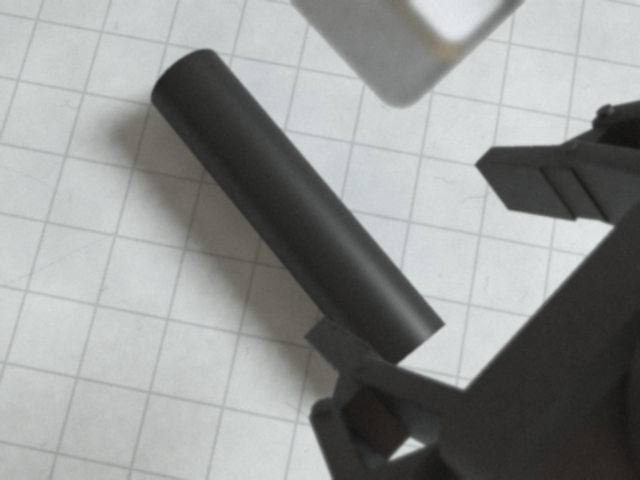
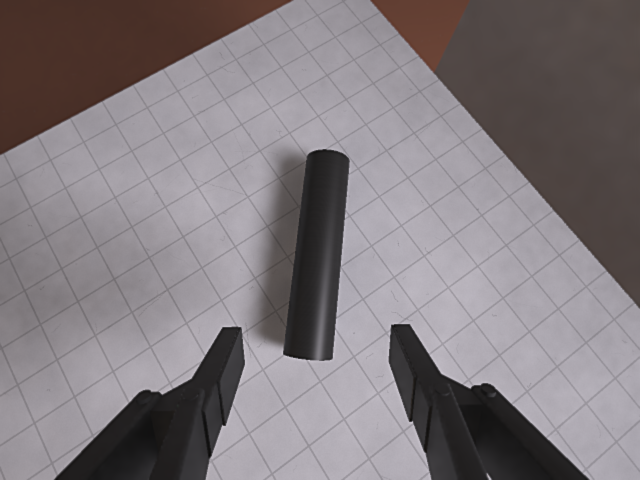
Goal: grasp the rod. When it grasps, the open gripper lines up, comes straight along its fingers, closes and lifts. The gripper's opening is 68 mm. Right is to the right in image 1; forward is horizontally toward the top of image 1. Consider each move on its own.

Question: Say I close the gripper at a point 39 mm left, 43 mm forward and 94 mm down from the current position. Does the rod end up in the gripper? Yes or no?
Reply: Yes

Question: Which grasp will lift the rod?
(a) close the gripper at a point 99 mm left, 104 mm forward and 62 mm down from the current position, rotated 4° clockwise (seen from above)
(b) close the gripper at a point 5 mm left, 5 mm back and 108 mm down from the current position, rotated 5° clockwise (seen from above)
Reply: (b)

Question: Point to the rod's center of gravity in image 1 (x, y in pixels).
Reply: (293, 209)

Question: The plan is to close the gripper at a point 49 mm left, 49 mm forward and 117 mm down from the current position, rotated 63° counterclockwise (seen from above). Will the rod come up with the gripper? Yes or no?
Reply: No

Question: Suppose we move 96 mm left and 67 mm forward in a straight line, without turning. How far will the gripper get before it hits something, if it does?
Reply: All the way

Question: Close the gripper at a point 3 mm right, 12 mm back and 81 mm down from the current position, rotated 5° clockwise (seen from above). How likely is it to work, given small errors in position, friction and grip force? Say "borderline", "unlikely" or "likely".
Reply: unlikely
